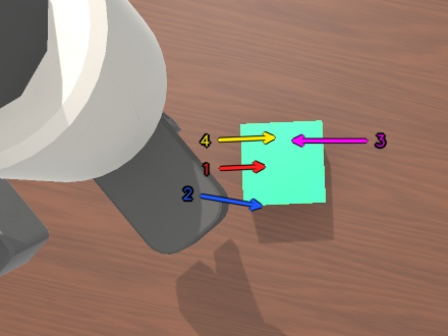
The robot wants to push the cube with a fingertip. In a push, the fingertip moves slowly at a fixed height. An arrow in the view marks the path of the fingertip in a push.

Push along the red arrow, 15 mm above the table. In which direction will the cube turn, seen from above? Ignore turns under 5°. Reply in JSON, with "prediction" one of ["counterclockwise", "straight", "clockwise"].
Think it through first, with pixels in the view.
The push goes from (220, 168) to (263, 166).
In the view, it goes mostly right.
The center of mass is at (283, 165).
The push's line passes through the center of mass.
Pushing right, through the center of mass, slides it with almost no turn.
Answer: {"prediction": "straight"}
